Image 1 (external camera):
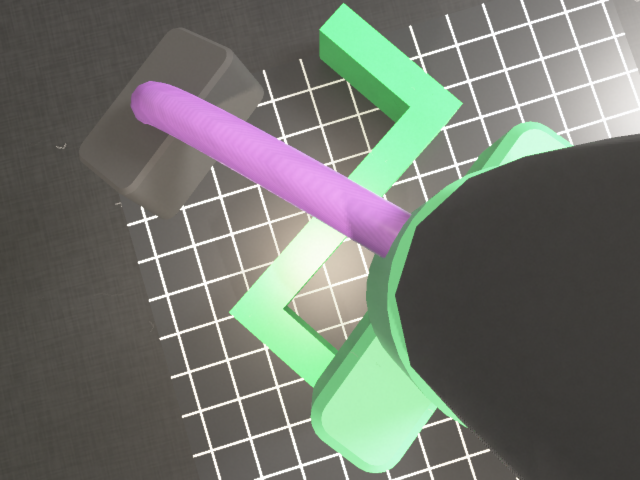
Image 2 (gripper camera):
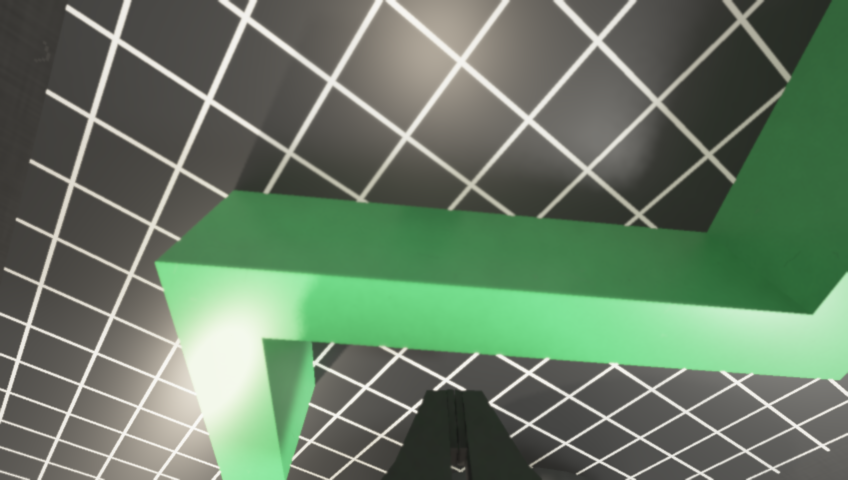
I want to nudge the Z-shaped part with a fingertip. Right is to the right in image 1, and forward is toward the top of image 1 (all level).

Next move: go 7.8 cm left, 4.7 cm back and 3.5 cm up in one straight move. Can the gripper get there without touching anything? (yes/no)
no
